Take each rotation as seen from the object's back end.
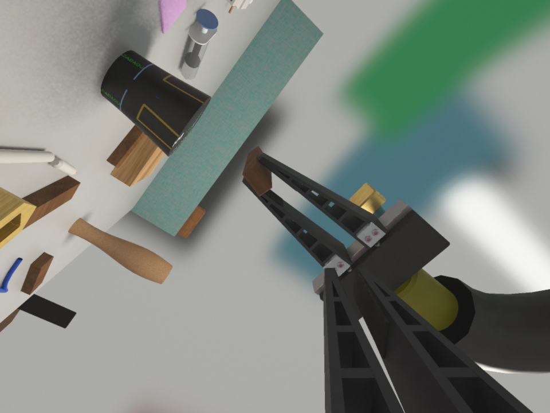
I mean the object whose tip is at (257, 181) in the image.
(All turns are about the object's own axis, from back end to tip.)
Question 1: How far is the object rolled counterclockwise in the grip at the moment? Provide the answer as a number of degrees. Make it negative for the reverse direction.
+16
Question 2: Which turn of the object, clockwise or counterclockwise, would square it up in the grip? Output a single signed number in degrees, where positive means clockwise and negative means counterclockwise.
+16
